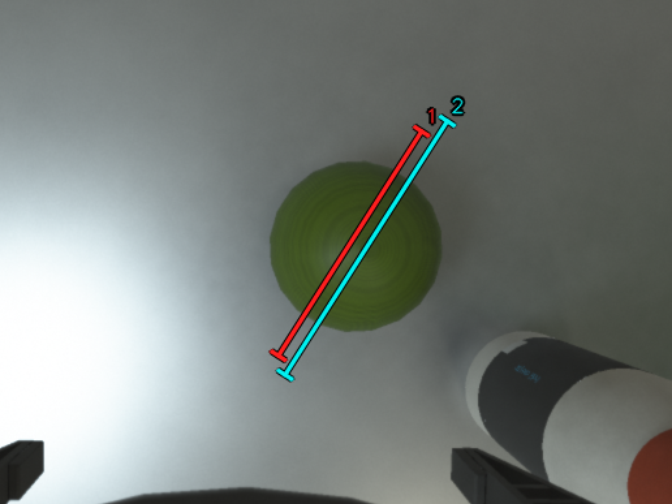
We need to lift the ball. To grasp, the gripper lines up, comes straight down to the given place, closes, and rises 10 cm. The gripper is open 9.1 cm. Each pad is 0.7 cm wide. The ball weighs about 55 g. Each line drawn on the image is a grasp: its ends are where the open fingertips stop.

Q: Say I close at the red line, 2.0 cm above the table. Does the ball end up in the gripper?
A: Yes.
